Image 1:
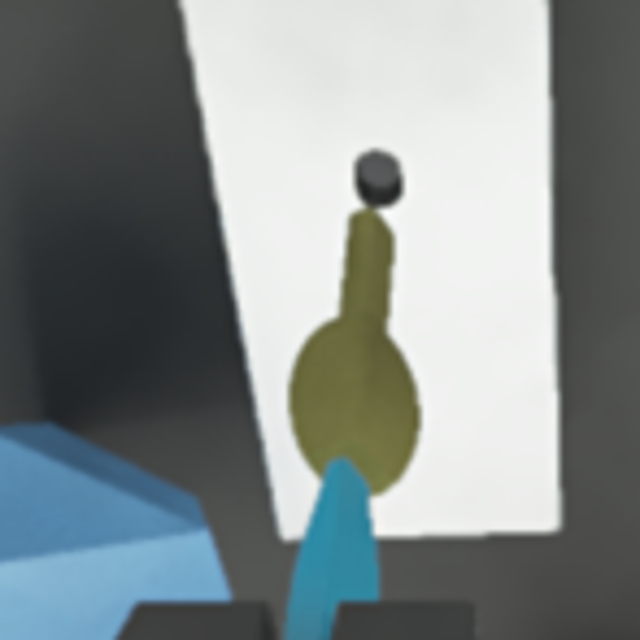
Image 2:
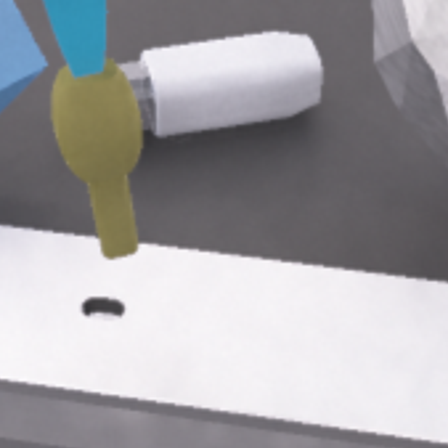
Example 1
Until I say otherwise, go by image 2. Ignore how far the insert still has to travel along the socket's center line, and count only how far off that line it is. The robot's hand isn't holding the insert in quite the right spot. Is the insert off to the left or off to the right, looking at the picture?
It's off to the right.
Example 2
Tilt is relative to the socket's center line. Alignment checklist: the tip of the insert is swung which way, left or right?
right
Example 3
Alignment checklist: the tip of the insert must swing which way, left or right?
left
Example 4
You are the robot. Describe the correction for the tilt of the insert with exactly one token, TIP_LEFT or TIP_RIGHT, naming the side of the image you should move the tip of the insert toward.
TIP_LEFT
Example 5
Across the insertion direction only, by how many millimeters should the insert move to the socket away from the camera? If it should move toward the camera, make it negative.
+1.0 mm
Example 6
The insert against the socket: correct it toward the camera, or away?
away
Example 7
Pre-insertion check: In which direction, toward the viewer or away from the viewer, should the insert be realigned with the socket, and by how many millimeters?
Away from the viewer, 1.0 mm
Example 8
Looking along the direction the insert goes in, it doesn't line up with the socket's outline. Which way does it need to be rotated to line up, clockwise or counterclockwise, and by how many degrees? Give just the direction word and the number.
clockwise 23.6
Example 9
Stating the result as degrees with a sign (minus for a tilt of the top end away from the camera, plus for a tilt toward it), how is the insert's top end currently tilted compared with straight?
-4.1°
